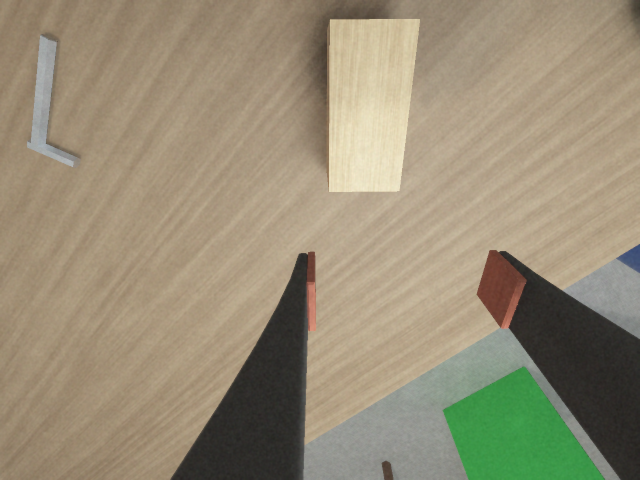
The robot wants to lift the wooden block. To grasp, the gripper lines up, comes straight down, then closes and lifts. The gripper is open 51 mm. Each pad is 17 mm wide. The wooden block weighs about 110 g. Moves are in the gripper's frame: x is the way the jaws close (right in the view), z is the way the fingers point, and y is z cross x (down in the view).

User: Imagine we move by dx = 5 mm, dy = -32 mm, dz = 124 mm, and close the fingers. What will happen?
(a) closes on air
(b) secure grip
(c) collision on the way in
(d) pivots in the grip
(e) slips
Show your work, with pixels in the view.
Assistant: Open fingertips: (323, 113) and (407, 112)
Their height above the table: 33 mm
Way in: clear.
The fingers overlap it by 15 mm from their tips.
Width at the pads: 44 mm
Once gripped, the pads press on it head-on.
Weight: about 110 g
Center of mass: (363, 111), 1 mm horizontally from the middle of where it's gripped
The pads can hold that.
Answer: b
